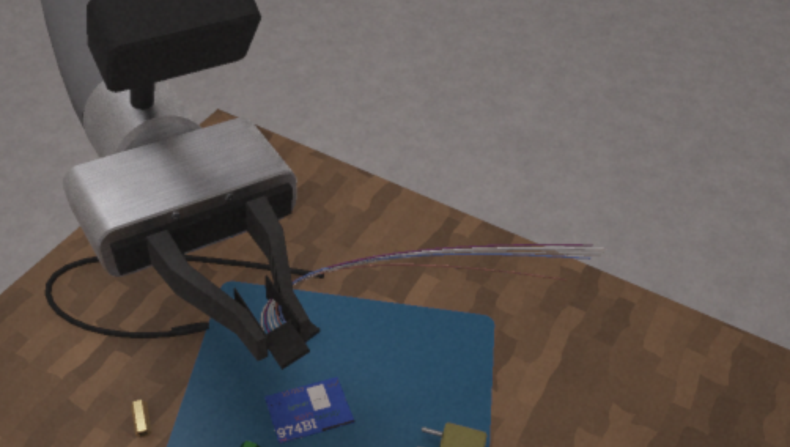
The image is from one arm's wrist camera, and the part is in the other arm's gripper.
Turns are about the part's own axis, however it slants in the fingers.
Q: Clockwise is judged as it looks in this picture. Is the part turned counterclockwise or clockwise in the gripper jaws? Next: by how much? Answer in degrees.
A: counterclockwise, 18°

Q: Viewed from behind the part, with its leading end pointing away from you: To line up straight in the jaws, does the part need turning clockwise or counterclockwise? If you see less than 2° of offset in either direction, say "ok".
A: counterclockwise
